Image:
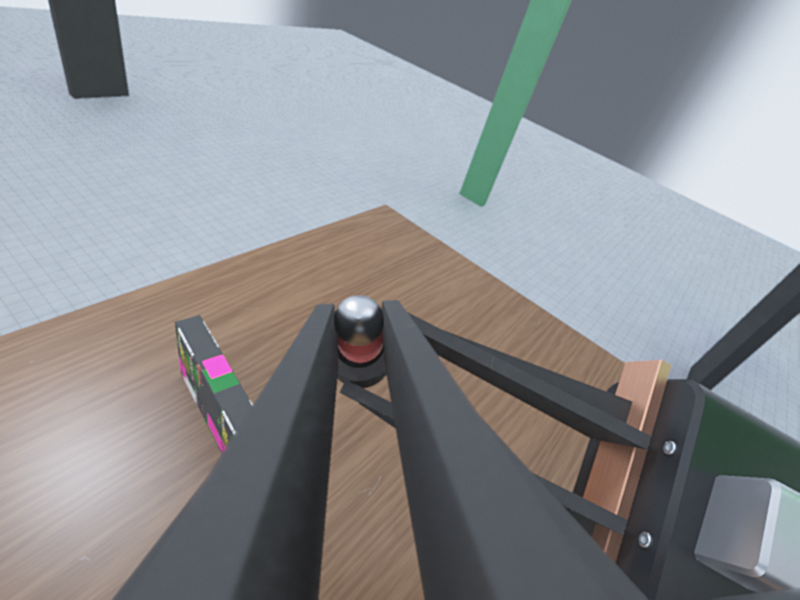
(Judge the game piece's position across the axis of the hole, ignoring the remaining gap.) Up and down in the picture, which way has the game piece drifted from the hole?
Up
